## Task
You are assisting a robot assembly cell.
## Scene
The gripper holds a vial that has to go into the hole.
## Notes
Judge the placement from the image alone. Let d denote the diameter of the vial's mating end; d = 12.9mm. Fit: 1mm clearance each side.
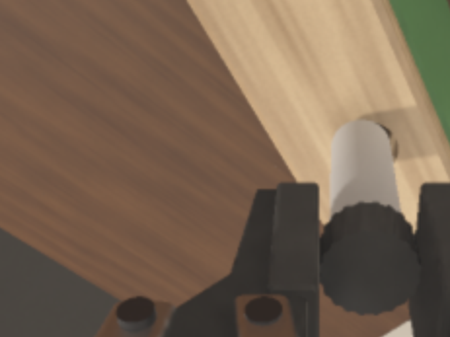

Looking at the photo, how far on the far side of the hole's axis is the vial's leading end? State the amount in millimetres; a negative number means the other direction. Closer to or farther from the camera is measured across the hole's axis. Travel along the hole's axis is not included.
-3.1
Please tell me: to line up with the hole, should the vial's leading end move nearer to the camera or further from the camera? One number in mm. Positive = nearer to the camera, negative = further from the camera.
-3.1
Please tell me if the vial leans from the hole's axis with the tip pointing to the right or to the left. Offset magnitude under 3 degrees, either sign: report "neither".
neither
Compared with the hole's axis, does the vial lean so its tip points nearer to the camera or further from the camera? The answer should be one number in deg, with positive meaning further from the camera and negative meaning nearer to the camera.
7.0
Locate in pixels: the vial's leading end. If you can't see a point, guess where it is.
[360, 145]
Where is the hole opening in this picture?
[365, 151]
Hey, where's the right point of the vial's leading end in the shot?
[386, 143]
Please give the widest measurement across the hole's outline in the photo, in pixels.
66 px
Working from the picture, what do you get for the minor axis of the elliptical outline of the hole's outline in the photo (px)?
57 px
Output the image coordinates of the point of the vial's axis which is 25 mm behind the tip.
[364, 198]
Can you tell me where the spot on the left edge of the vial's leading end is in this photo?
[334, 148]
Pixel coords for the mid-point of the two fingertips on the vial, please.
[366, 247]
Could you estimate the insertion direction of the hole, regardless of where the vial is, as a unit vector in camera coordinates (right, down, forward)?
[0.00, -0.62, 0.78]
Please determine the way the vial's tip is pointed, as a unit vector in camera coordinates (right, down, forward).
[0.02, -0.52, 0.85]
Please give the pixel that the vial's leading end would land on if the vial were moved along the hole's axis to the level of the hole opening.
[359, 139]
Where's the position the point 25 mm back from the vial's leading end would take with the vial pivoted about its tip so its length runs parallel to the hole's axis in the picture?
[366, 211]
